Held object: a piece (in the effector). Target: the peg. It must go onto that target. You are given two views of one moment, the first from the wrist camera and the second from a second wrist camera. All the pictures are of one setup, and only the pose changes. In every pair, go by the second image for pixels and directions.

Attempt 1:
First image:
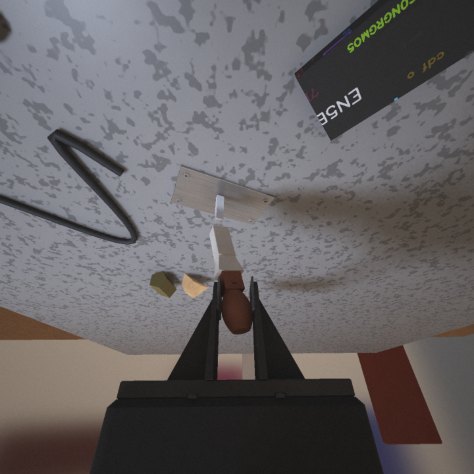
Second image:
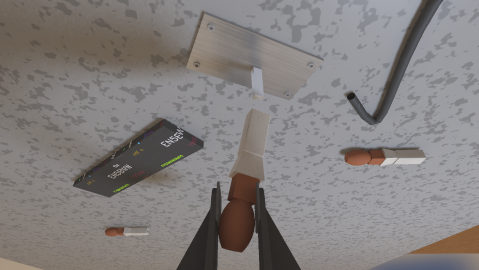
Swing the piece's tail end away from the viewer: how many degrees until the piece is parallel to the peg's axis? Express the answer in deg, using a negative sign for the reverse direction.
-6
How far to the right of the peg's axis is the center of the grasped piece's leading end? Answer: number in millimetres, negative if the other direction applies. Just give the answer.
-0.7
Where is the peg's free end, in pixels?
(258, 98)

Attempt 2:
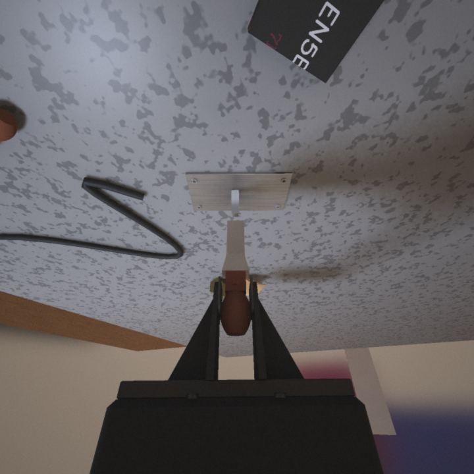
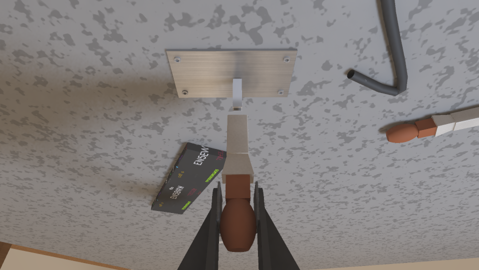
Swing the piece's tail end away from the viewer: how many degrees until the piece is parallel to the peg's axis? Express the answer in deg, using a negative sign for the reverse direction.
0
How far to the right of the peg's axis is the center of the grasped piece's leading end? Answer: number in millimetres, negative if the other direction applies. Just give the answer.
0.0
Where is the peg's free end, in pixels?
(237, 109)

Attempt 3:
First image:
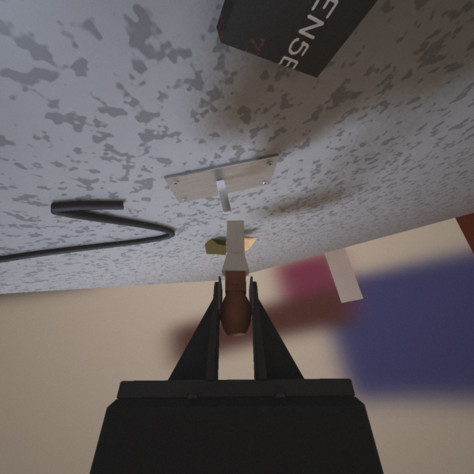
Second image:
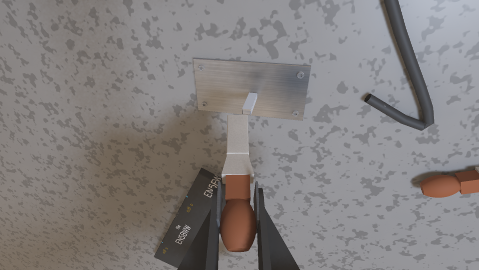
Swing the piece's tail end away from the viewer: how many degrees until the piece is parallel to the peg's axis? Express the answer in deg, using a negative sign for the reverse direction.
-16
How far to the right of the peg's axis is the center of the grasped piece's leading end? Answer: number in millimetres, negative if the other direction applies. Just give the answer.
-3.1
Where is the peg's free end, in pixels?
(246, 112)

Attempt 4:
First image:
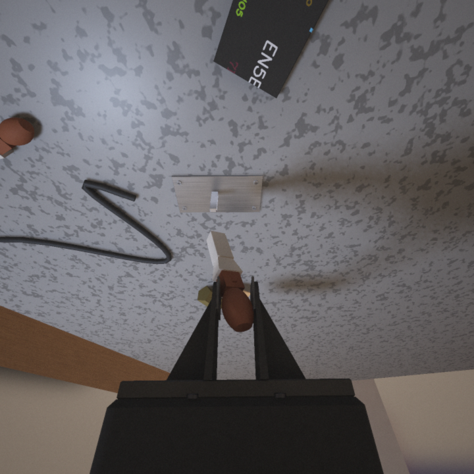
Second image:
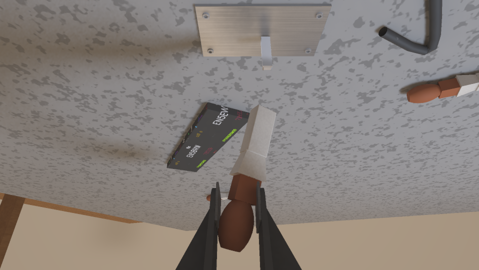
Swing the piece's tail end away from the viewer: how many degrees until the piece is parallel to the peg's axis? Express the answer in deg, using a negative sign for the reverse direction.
-4
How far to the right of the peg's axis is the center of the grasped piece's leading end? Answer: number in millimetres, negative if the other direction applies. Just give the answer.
-3.7
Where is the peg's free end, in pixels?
(267, 68)
